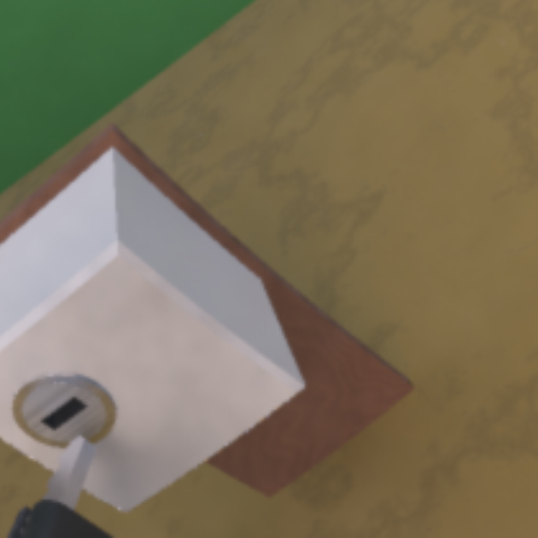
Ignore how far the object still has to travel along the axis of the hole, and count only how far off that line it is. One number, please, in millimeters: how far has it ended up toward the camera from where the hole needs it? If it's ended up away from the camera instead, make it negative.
-5 mm
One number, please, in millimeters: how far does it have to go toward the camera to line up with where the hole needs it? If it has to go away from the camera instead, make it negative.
+5 mm
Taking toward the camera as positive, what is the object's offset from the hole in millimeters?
-5 mm
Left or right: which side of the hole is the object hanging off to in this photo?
right
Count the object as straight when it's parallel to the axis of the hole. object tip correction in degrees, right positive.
-15
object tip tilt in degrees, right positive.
15
